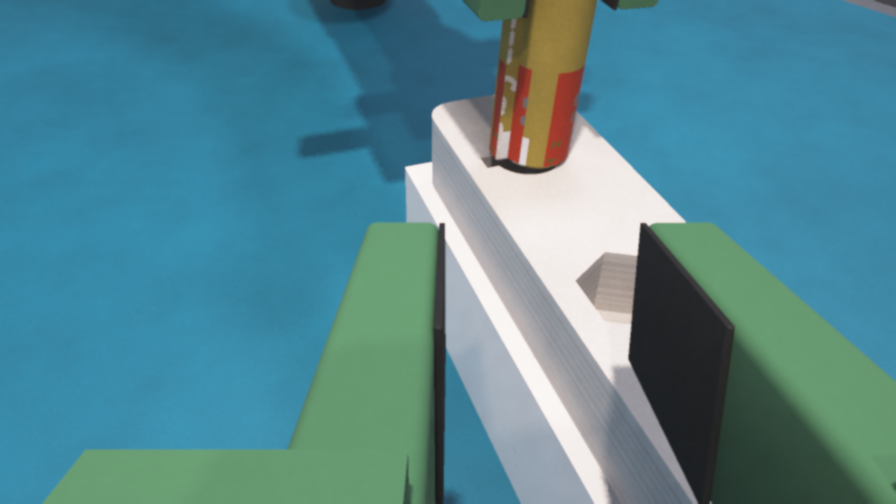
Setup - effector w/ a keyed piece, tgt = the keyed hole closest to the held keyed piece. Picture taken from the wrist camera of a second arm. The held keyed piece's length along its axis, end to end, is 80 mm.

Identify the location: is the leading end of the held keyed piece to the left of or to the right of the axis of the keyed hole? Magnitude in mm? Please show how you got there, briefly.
Bottom at (533, 151), keyed hole at (526, 154)
Gap along the axis ≈ 0.5 mm
Pushed straight in, it lands at (533, 153)
Its miss has a component of 6.8 px to the right
Scale that way ≈ 3.58 px/mm
Offset = 6.8 / 3.58 = 1.9 mm
So: 1.9 mm right
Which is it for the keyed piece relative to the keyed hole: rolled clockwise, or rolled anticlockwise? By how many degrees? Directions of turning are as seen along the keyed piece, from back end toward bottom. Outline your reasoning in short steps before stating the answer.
Across its bottom, its midline runs from (500, 156) to (564, 147)
Matched to the keyed hole, that would run from (500, 156) to (564, 147)
So it's rolled about 0°
So: 0 deg
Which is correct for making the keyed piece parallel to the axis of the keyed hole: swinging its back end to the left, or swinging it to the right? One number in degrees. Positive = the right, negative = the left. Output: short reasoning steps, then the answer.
Bottom at (533, 151)
30 mm back along its center line: (548, 50)
If it were straight, that would be at (544, 51)
The difference has a component of 4.5 px to the right
At about 3.96 px/mm, that's 4.5 / 3.96 = 1.1 mm
Its back end leans asin(1.1 / 30) = 2° that way, so its bottom points to the left
So: -2
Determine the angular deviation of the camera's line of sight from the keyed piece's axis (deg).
59
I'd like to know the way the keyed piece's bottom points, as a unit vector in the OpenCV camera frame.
[-0.06, 0.77, 0.63]
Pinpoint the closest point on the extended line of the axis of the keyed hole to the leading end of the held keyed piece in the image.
(526, 152)
